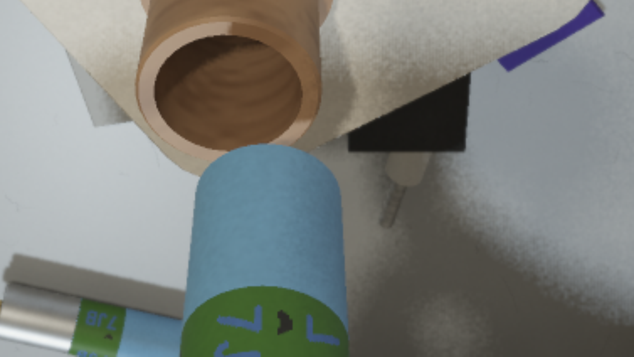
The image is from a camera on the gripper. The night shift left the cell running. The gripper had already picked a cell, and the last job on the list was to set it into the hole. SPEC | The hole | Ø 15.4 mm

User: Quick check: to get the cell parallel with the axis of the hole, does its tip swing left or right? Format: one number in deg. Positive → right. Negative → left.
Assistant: 0
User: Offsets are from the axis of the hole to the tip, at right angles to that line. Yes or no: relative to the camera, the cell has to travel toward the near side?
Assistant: Yes
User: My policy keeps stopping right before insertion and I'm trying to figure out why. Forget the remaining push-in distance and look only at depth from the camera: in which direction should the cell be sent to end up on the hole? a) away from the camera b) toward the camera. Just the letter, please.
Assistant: b
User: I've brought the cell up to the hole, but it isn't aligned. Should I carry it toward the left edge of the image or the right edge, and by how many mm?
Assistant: The left edge, 4.5 mm
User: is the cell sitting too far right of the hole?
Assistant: yes
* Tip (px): x=268, y=196
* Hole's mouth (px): x=228, y=94
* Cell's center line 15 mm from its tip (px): x=265, y=322
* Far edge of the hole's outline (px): x=226, y=151
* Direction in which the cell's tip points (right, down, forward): [0.03, -0.49, 0.87]
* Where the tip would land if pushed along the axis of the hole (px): x=269, y=131
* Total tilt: 0 degrees
